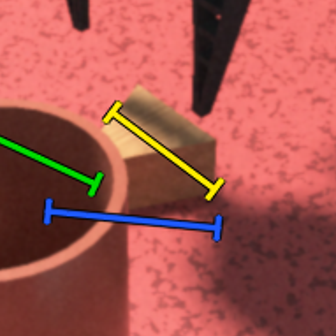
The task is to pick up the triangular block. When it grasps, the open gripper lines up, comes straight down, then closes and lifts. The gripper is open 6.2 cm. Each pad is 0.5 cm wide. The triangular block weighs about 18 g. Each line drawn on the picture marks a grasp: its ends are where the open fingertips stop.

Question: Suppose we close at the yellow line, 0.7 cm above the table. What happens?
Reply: It's held firmly, and lifts cleanly.
